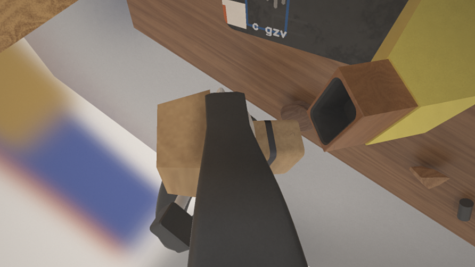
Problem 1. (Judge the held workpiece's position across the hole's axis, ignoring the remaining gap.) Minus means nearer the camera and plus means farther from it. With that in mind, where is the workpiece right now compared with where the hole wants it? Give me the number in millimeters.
+9.1 mm

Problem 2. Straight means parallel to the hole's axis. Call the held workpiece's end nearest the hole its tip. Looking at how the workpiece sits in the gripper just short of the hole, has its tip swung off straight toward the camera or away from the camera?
Its tip has swung 3° toward the camera.

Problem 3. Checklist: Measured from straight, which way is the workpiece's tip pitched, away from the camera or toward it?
The tip is pitched 3° toward the camera.

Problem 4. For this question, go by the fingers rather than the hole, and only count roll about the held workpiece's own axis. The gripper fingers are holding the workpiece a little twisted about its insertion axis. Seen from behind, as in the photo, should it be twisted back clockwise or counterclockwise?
Counterclockwise

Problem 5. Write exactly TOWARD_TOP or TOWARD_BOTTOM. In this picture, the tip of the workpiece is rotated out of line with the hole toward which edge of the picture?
TOWARD_BOTTOM

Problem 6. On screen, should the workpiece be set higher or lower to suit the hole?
higher
